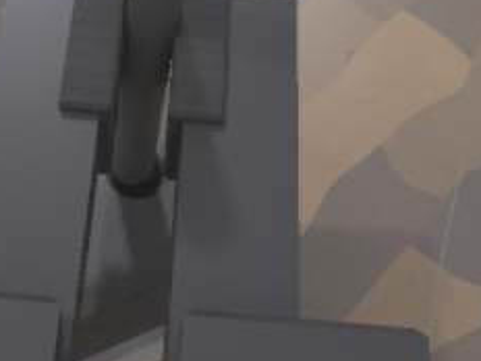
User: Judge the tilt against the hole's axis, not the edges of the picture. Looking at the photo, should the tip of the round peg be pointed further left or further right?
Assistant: It should be pointed further right.

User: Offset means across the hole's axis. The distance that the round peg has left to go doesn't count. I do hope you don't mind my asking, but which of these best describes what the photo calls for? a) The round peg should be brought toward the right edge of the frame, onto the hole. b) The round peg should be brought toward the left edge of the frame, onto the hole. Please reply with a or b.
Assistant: a

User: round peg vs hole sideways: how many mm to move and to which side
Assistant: 1 mm, right

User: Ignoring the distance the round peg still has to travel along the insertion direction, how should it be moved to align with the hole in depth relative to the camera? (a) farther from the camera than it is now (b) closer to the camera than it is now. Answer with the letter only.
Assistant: b

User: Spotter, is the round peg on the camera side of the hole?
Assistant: No
